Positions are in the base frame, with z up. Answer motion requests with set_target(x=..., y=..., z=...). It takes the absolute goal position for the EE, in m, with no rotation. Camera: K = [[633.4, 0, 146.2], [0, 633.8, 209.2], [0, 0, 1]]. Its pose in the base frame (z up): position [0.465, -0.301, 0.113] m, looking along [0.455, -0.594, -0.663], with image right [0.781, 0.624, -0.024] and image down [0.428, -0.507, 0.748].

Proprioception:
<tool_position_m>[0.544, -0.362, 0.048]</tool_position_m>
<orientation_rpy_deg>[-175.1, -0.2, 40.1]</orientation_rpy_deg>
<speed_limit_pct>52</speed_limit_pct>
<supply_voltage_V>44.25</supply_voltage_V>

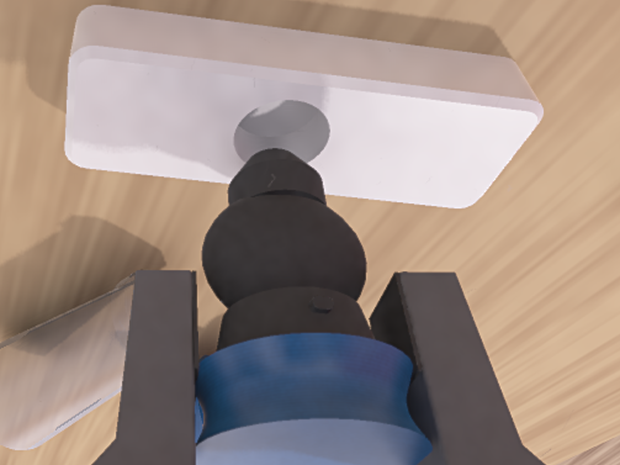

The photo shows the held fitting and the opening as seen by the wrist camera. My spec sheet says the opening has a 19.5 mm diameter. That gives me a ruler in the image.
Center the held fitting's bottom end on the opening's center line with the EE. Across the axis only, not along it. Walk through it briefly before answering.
Now at [0.544, -0.362, 0.048]
Move by [-0.003, 0.006, 0.000]
x: 0.544 - 0.003 = 0.541
y: -0.362 + 0.006 = -0.356
z: 0.048 + 0.000 = 0.048
Answer: set_target(x=0.541, y=-0.356, z=0.048)
